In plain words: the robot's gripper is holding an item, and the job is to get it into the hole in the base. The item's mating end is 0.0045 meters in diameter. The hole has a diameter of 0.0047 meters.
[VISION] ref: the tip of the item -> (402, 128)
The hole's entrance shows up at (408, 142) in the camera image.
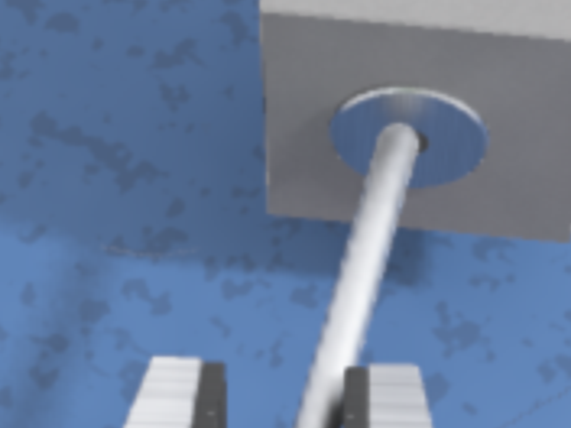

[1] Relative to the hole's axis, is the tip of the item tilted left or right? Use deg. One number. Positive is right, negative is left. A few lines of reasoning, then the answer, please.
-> Tip at (402, 128)
30 mm back along its center line: (335, 359)
If it were straight, that would be at (377, 366)
The difference has a component of 42.4 px left
At about 10.14 px/mm, that's 42.4 / 10.14 = 4.2 mm
Its tail end leans asin(4.2 / 30) = 8° that way, so its tip points right
=> 8

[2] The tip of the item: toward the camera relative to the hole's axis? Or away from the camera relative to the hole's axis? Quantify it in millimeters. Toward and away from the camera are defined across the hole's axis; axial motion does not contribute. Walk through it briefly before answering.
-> Tip at (402, 128), hole at (408, 142)
Gap along the axis ≈ 1.1 mm
Pushed straight in, it lands at (403, 121)
Its miss has a component of 20.5 px toward the camera
Scale that way ≈ 5.48 px/mm
Offset = 20.5 / 5.48 = 3.7 mm
=> toward, 3.7 mm

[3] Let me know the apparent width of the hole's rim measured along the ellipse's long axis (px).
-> 41 px

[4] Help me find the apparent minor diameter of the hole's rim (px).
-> 25 px

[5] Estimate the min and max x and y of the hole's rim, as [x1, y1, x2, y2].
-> [388, 129, 429, 154]

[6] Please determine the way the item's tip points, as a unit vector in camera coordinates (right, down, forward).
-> [0.24, -0.79, 0.57]

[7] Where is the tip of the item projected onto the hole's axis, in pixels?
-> (407, 149)

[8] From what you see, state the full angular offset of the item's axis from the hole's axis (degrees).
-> 8°
